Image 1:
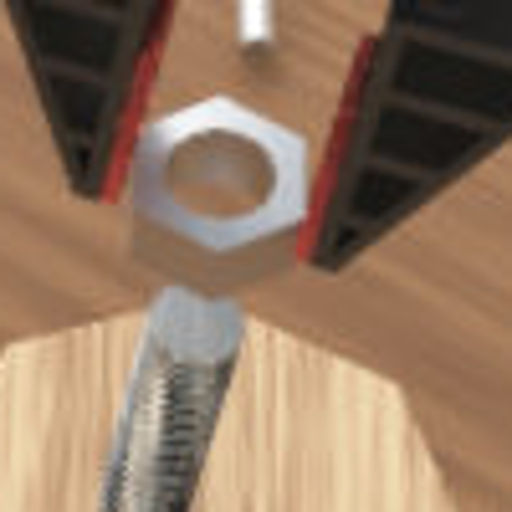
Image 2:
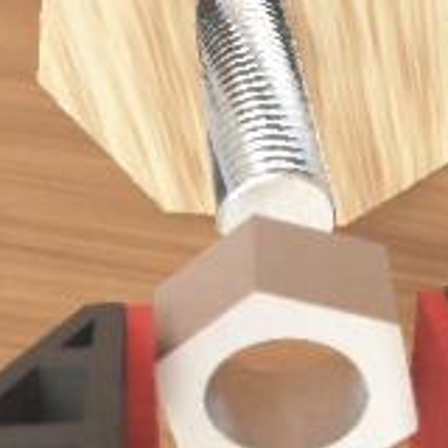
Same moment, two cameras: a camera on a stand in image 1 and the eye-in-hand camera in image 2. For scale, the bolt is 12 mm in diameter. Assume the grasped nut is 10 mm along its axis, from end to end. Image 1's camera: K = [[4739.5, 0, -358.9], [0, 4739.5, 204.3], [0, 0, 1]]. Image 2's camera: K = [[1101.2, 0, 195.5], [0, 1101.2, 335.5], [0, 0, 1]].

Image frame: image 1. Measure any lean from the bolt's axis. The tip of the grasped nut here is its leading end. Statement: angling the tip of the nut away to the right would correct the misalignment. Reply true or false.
false

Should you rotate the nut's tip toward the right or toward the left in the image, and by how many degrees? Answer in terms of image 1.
Toward the left, 5°

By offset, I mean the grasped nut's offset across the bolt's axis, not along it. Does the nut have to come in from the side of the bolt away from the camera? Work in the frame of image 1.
Yes

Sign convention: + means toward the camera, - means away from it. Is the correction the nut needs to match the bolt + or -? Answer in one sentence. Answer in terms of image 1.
The correction is +.

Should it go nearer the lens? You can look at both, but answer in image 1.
Yes

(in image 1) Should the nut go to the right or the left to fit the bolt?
It should go to the right.

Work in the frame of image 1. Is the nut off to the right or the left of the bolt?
It's off to the left.
